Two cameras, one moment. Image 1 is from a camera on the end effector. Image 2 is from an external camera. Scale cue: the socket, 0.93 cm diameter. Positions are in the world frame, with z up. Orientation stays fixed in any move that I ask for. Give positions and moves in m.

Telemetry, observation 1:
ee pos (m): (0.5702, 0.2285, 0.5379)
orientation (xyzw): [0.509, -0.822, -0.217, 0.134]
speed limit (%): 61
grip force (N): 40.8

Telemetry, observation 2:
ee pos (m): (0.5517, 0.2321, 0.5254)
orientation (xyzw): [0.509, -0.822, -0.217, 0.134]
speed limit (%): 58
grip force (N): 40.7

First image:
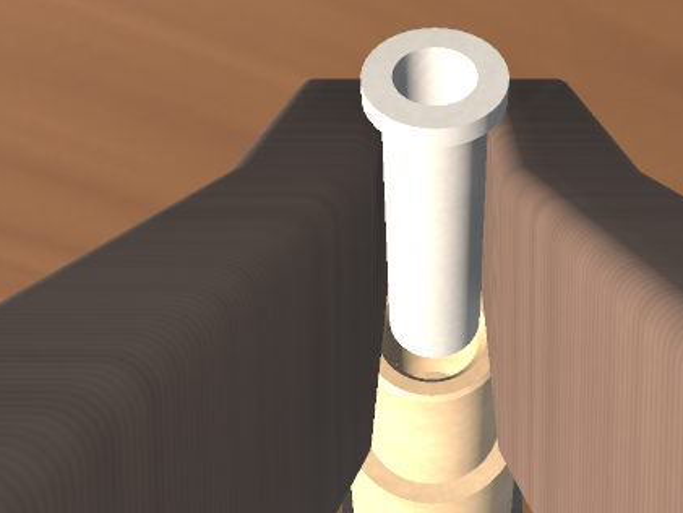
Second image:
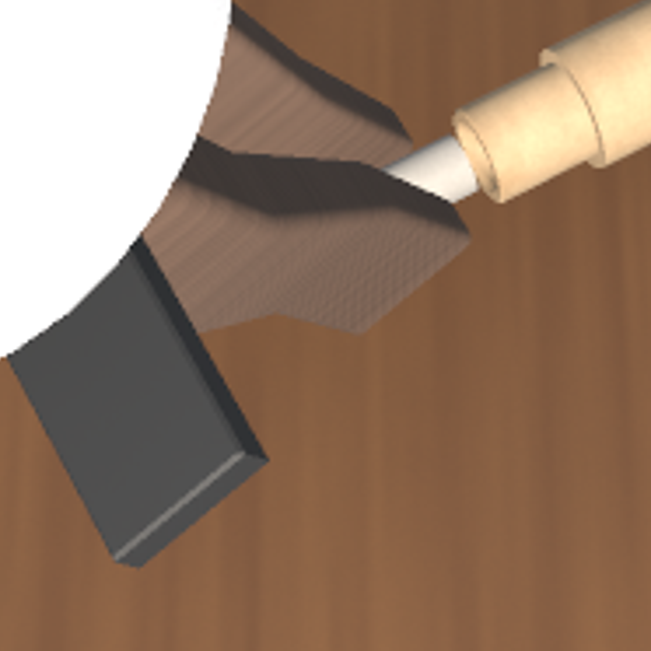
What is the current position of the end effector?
(0.5517, 0.2321, 0.5254)
